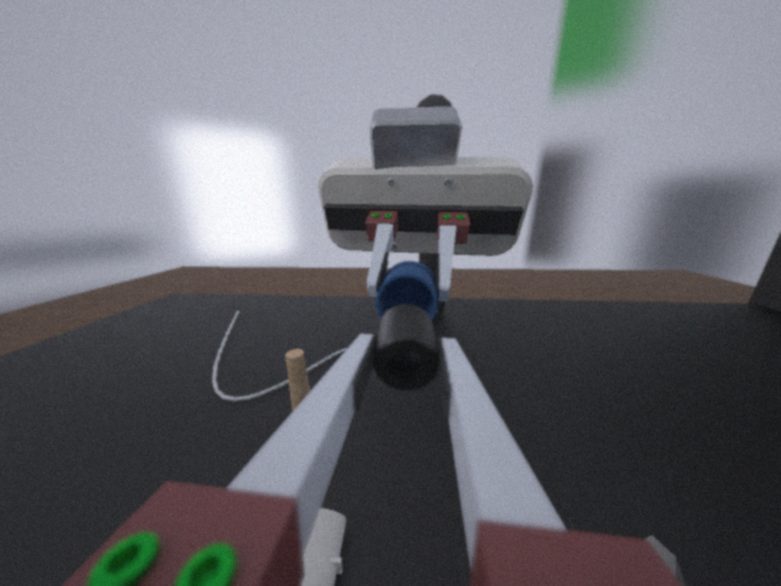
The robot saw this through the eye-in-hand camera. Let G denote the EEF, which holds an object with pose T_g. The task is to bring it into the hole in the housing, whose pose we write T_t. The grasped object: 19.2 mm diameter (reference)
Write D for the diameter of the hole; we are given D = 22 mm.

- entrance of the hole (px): (406, 304)
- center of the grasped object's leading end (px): (406, 327)
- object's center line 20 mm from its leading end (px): (406, 362)
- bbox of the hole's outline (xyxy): [379, 277, 433, 329]
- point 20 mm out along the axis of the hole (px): (403, 321)
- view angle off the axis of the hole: 17°
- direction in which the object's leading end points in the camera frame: [0.06, -0.38, 0.92]
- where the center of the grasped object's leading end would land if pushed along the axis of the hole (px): (407, 318)
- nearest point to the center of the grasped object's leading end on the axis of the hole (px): (404, 312)
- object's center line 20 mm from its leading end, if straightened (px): (402, 353)
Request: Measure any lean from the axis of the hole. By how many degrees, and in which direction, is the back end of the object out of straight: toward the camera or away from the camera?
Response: 8°, away from the camera
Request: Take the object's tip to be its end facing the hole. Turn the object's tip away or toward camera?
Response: away
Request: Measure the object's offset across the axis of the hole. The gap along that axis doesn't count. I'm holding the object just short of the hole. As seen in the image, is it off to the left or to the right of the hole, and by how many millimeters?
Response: To the right, 1.4 mm
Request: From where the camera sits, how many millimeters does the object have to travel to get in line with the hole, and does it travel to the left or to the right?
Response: 1.4 mm, to the left
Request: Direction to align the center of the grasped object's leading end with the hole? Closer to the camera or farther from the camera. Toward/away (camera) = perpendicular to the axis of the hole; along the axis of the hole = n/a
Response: closer
